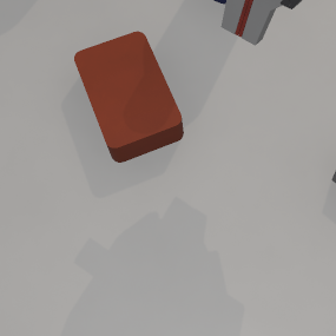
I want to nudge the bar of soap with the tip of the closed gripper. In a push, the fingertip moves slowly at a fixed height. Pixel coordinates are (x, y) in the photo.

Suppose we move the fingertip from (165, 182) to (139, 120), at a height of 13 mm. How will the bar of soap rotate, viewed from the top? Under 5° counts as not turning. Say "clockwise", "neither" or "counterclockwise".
neither
